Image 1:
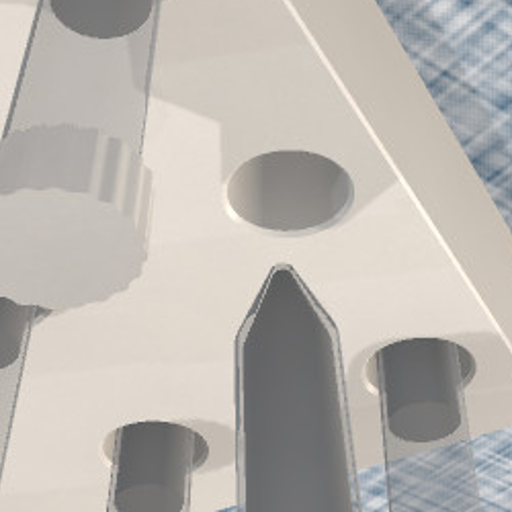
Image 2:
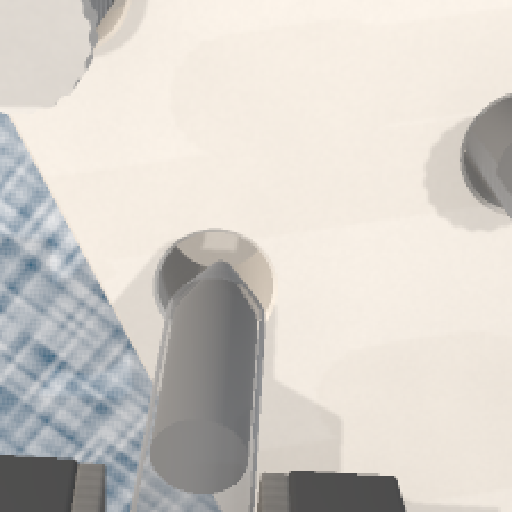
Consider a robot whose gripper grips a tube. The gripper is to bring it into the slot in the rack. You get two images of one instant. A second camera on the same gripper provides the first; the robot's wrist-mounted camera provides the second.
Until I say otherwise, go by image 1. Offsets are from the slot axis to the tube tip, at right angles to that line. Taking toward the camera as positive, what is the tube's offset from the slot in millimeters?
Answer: -4.7 mm
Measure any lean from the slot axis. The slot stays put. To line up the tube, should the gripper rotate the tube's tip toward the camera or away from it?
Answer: Rotate the tip 12° toward the camera.
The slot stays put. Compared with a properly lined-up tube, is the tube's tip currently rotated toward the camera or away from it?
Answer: The tip is rotated 12° away from the camera.
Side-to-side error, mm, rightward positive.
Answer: -0.8 mm
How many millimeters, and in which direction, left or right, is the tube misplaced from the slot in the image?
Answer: 0.8 mm, left
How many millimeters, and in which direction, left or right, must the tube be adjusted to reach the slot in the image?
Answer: 0.8 mm, right
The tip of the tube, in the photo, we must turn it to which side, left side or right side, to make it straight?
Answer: right
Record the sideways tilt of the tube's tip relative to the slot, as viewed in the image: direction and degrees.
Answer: Left, 3°
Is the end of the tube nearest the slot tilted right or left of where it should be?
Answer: left
